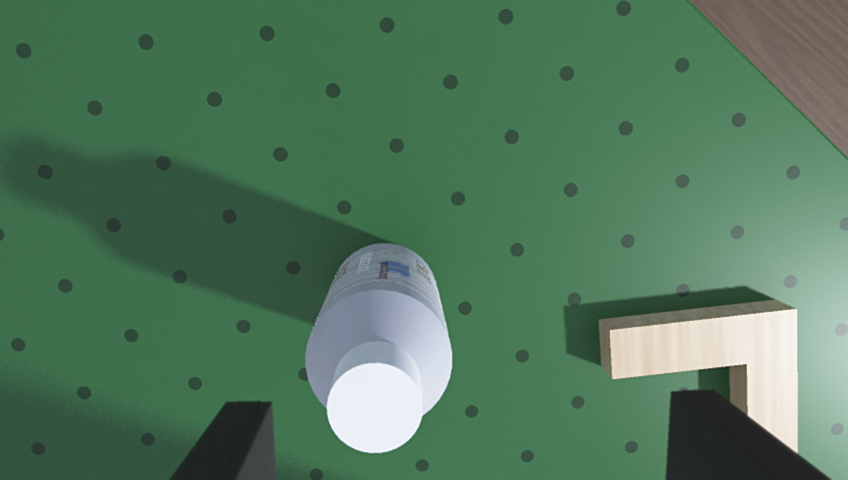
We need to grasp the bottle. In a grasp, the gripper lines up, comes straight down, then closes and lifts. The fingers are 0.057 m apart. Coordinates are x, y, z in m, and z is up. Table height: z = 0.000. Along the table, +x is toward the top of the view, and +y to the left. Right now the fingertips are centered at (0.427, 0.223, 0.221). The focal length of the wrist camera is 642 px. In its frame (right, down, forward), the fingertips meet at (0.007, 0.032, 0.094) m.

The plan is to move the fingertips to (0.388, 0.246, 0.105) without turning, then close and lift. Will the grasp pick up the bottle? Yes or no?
Yes
